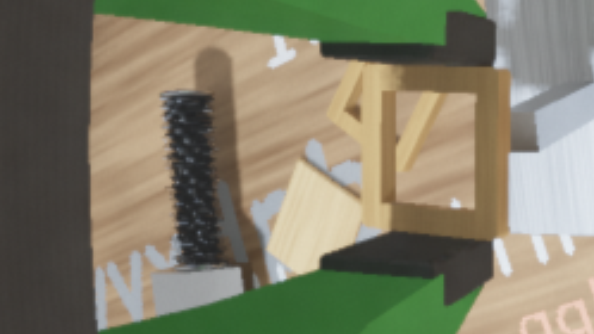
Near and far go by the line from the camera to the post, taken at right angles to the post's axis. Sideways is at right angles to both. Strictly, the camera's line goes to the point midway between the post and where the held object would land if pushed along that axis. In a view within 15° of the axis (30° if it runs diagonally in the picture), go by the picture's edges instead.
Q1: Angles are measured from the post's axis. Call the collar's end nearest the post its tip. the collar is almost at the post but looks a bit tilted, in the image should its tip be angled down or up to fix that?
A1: its tip should be angled up.
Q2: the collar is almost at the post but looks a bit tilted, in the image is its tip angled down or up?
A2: its tip is angled down.
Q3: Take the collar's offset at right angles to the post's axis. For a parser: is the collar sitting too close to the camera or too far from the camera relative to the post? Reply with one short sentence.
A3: It is too far from the camera.
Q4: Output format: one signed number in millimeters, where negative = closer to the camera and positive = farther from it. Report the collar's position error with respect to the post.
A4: 2
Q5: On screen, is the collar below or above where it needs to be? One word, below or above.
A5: above
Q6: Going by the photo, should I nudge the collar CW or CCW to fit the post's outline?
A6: Nudge it 2° CCW.
